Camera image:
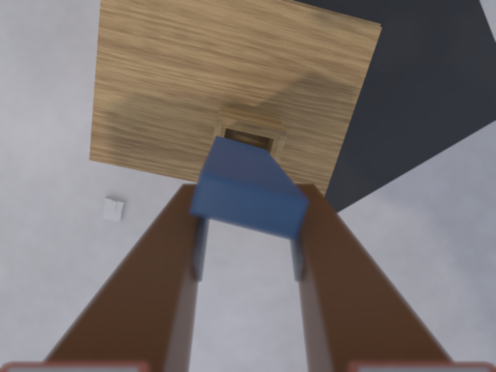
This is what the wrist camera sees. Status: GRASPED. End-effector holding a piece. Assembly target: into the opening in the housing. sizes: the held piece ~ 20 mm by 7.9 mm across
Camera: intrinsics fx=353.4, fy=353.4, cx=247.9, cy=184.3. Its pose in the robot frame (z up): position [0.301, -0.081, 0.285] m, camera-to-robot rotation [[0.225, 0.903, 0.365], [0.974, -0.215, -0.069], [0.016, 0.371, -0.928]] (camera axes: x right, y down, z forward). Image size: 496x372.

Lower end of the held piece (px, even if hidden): (238, 152)
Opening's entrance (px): (247, 144)
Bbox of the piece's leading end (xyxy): [213, 137, 263, 166]
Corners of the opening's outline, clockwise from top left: (225, 129), (274, 140), (269, 159), (221, 149)
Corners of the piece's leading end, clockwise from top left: (217, 137), (263, 151), (259, 166), (213, 153)
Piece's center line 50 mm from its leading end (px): (243, 177)
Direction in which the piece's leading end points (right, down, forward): [-0.05, -0.22, 0.97]
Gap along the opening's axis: 0.012 m
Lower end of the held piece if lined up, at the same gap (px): (248, 152)
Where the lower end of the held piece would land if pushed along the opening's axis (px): (239, 144)
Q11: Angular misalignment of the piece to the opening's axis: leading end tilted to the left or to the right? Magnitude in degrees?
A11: Left, 2°
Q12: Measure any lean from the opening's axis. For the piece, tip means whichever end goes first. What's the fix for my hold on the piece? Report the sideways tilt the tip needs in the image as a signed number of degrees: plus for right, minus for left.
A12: 2°
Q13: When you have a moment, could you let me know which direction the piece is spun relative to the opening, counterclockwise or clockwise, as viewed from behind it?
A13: Clockwise
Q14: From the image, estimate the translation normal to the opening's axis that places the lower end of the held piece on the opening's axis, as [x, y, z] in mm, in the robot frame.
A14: [0.9, 3.6, 0.0]
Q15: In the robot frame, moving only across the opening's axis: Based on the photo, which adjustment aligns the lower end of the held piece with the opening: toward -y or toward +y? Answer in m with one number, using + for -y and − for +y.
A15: -0.004
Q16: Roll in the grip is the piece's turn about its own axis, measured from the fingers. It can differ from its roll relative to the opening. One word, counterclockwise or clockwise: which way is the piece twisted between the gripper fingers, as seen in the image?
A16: clockwise
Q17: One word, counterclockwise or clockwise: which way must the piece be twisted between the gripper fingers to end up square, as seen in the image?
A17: counterclockwise
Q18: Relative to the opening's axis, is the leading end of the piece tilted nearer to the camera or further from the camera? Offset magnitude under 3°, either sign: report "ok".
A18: Further
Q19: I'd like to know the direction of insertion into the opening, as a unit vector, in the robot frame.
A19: [0.00, 0.00, -1.00]
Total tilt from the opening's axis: 9°
